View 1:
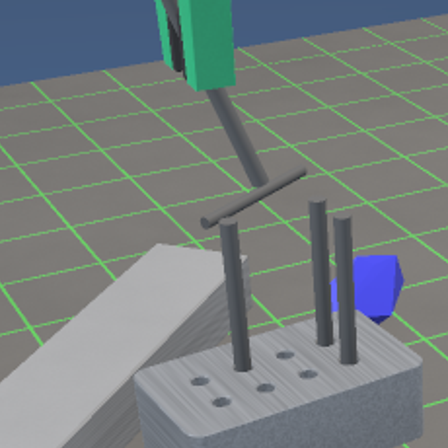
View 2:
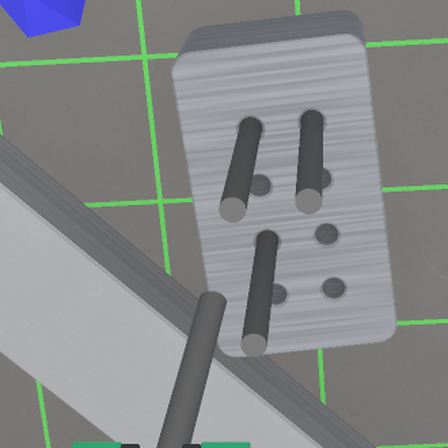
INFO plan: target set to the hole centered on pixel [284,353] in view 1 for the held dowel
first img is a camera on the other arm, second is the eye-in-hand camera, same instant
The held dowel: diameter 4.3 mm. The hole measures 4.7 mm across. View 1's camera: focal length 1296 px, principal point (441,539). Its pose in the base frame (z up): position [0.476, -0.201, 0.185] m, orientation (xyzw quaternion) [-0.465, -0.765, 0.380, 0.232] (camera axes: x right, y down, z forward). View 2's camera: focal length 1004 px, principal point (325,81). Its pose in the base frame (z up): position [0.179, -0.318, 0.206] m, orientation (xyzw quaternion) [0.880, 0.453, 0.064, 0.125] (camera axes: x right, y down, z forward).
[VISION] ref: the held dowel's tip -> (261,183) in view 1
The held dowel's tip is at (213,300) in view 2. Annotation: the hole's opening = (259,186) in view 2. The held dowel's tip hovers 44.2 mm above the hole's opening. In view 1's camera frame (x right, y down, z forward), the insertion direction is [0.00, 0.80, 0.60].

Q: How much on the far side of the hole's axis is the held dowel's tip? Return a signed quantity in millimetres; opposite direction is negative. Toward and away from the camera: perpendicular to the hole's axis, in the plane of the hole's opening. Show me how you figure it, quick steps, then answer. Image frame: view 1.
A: View 1: tip at (261,183), hole at (284,353)
View 2: tip at (213,300), hole at (259,186)
Let g be the gap along the axis, d the offset away from view 1's camera, and s the offset to the right in view 1
s ≈ -2.4 mm
In view 1 it looks 40.6 mm out along the axis: 0.88 g + 0.48 d = 40.6
In view 2 it looks -4.1 mm across the axis (right is positive): -0.99 d + 0.16 s = -4.1
Solving: g = 44.1 mm, d = 3.8 mm
Answer: 3.8
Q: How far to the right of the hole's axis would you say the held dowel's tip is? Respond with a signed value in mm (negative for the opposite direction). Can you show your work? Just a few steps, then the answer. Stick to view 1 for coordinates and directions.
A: Tip at (261,183), hole at (284,353)
Gap along the axis ≈ 44.2 mm
Pushed straight in, it lands at (275,347)
Its miss has a component of 9.2 px left
Scale that way ≈ 3.89 px/mm
Offset = 9.2 / 3.89 = 2.4 mm
Answer: -2.4
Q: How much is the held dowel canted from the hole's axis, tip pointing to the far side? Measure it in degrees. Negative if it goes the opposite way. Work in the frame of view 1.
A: 0
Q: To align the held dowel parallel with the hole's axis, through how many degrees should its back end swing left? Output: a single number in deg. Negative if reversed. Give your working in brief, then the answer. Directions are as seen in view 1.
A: Tip at (261,183)
30 mm back along its center line: (203,65)
If it were straight, that would be at (250,55)
The difference has a component of 47.4 px left
At about 4.49 px/mm, that's 47.4 / 4.49 = 10.6 mm
Its back end leans asin(10.6 / 30) = 21° that way, so its tip points right
Answer: -21
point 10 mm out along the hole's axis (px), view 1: (282,318)
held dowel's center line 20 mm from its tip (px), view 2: (183,409)
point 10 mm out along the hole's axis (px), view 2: (255,206)
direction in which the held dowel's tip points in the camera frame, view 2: [0.11, -0.58, 0.81]
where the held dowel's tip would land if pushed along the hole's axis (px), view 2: (237,191)
